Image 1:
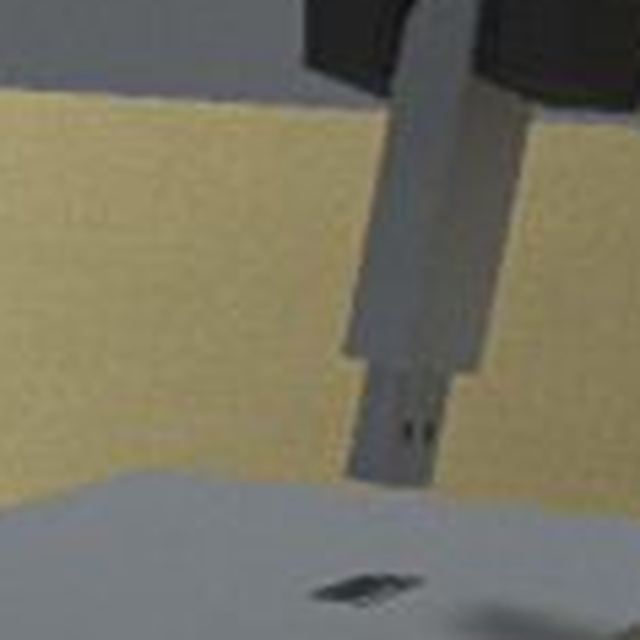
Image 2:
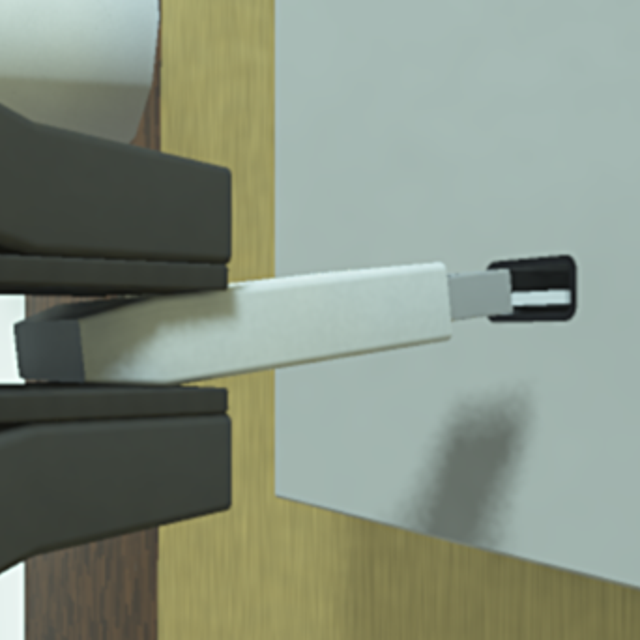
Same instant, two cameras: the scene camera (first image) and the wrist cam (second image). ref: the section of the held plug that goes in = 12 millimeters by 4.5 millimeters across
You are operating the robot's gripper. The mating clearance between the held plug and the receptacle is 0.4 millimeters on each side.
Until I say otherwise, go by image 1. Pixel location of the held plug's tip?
(387, 482)
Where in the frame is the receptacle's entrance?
(367, 588)
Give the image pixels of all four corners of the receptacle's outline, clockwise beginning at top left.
(316, 596), (371, 575), (417, 581), (363, 602)
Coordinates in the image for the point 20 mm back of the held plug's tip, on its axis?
(426, 288)
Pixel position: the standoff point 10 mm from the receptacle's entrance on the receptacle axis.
(369, 491)
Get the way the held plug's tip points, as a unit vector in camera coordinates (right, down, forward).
[-0.19, 0.96, 0.21]
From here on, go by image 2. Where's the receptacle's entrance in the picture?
(528, 290)
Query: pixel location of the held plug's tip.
(468, 293)
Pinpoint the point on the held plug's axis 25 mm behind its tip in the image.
(284, 318)
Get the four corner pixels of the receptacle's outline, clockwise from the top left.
(491, 269), (570, 263), (570, 312), (491, 314)
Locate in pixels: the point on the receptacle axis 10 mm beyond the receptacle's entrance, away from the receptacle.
(455, 288)
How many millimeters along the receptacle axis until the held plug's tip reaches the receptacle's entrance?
10.5 mm
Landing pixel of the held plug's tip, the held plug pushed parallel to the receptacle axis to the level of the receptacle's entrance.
(547, 294)
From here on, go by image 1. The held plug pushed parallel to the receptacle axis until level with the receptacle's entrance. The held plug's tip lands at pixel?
(384, 584)
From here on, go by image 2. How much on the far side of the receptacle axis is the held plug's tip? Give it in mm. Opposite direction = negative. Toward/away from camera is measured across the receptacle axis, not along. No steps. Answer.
-2.9
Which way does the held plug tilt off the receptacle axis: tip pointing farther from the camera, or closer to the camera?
farther
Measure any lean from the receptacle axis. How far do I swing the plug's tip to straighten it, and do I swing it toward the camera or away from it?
9°, toward the camera
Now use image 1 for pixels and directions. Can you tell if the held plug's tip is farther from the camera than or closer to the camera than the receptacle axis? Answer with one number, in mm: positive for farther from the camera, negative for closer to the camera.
2.3
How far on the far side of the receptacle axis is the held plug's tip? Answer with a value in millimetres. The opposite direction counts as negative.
2.3
